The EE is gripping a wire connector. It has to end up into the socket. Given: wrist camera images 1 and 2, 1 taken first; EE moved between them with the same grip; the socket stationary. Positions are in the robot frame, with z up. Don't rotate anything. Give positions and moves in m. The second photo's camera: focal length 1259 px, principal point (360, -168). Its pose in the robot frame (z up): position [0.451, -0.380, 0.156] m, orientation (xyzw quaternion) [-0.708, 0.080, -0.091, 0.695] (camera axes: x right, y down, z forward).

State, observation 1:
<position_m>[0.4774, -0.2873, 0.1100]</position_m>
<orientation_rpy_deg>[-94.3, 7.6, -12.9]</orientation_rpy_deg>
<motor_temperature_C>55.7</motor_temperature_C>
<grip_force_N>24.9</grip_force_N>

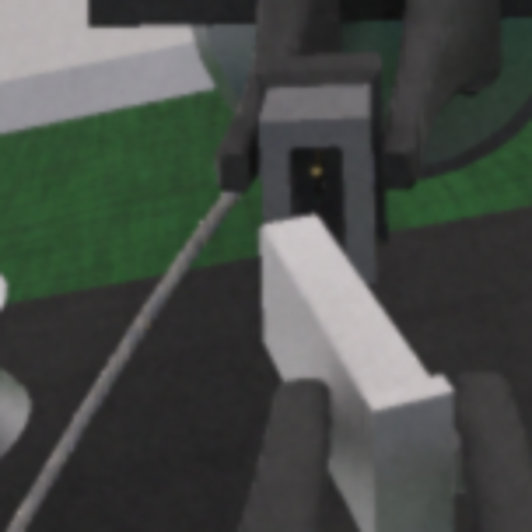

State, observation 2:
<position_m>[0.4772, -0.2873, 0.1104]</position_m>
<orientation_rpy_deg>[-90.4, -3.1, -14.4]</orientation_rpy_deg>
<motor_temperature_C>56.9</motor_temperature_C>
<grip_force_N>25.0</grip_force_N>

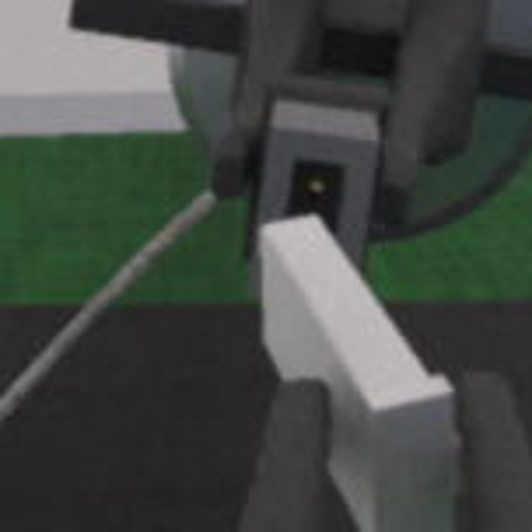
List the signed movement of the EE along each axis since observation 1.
[-0.0002, 0.0000, 0.0004]
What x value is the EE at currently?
0.4772 m
